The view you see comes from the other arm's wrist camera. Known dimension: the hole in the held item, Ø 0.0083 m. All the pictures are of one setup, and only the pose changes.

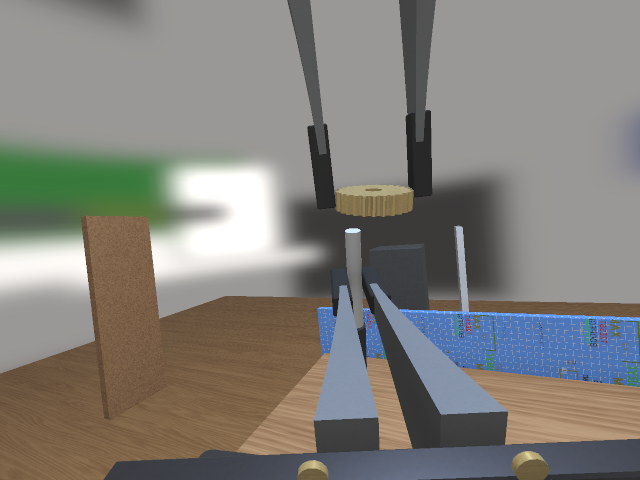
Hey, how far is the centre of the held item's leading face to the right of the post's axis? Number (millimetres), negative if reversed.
+10
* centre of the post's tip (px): (352, 230)
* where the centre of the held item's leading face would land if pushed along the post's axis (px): (373, 229)

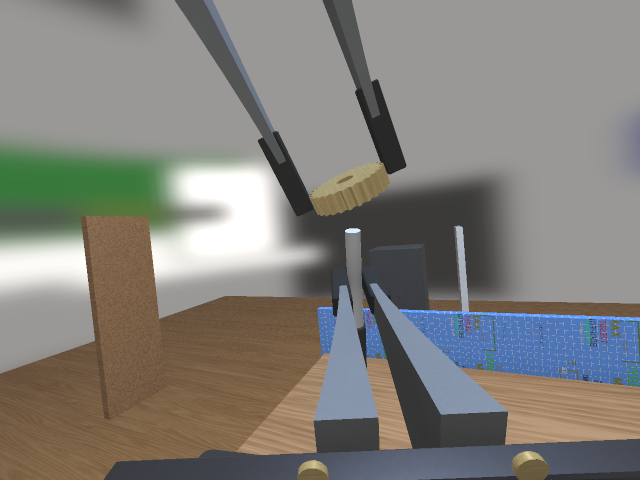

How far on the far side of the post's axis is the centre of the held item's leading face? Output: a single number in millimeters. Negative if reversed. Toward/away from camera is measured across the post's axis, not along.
-4

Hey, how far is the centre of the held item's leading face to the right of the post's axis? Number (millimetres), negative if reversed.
0
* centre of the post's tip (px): (352, 230)
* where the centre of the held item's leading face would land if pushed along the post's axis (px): (353, 233)

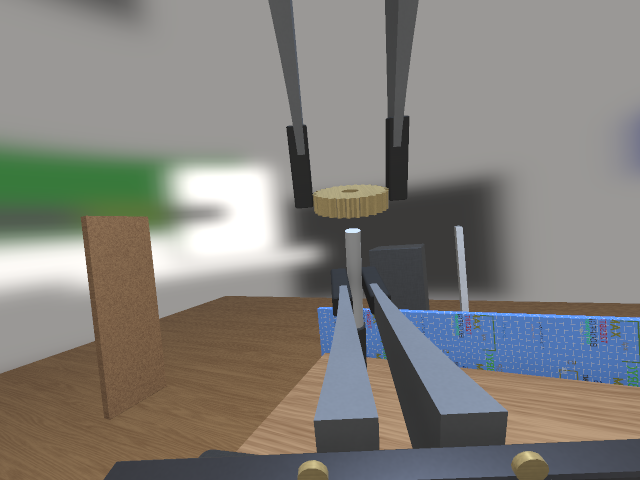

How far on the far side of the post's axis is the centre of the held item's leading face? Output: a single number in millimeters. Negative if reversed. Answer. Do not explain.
+2

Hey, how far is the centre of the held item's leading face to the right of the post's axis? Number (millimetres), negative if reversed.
0
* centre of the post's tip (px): (352, 230)
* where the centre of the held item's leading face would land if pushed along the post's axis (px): (351, 229)

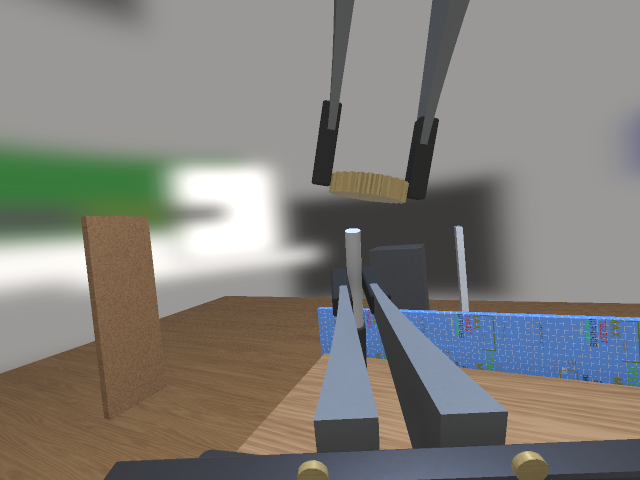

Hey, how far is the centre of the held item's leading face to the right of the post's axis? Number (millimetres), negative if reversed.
+7
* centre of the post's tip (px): (352, 230)
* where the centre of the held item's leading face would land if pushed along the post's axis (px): (367, 229)

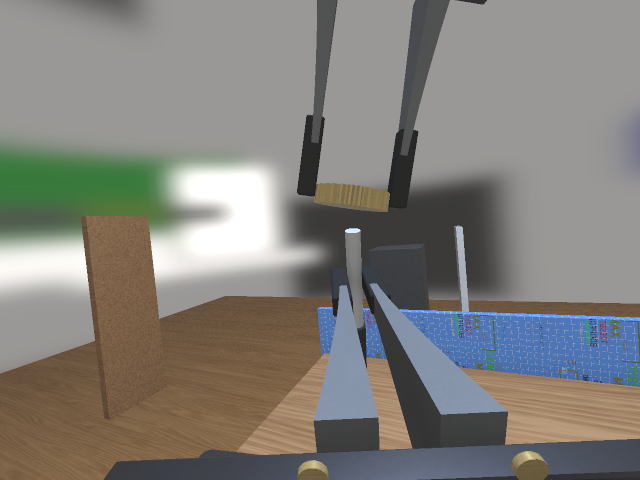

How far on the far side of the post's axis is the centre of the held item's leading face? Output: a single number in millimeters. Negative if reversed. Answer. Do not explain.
+3

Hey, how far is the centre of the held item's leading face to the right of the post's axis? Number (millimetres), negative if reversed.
-1
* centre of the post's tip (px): (352, 230)
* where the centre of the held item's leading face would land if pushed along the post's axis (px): (351, 228)

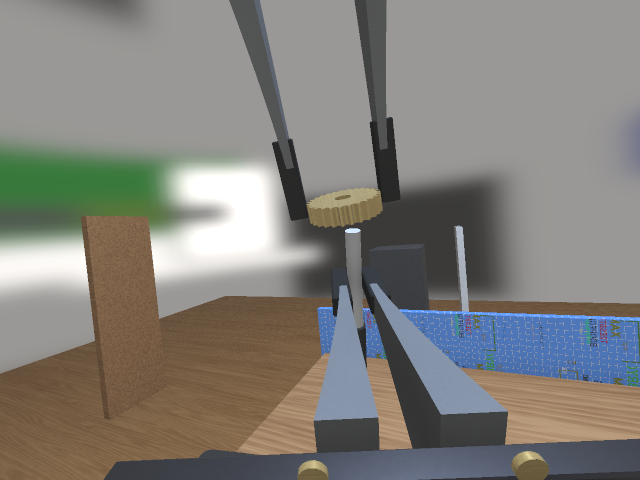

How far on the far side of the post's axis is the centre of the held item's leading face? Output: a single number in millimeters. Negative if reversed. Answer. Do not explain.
+2

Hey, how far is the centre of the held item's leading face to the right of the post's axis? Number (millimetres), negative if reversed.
-3
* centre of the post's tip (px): (352, 230)
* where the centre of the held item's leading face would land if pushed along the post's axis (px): (346, 229)

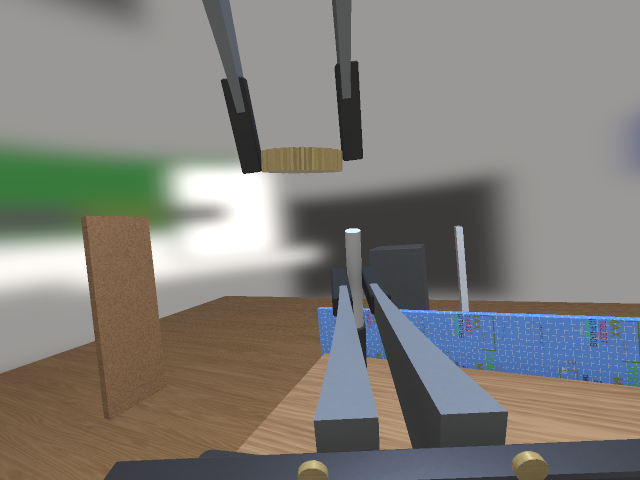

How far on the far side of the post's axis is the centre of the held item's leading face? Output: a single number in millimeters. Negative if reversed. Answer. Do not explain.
-3

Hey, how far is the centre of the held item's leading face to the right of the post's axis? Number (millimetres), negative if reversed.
-22
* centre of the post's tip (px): (352, 230)
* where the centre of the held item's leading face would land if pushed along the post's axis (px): (308, 235)

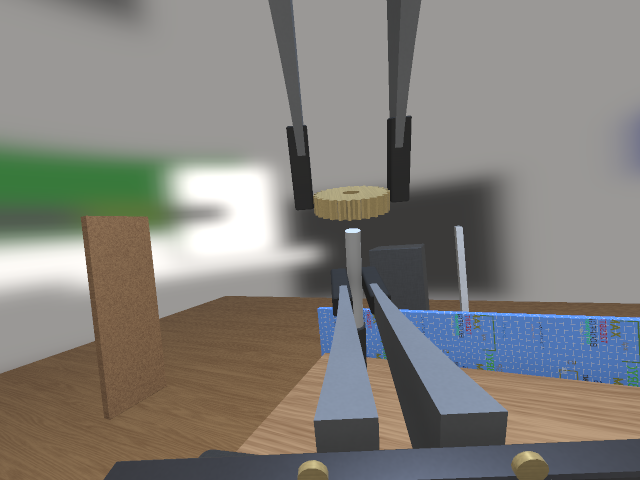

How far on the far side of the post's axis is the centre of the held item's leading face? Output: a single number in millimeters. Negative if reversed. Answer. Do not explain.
0

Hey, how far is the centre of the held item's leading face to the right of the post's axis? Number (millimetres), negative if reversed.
0
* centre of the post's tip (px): (352, 230)
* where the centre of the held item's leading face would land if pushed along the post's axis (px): (352, 230)
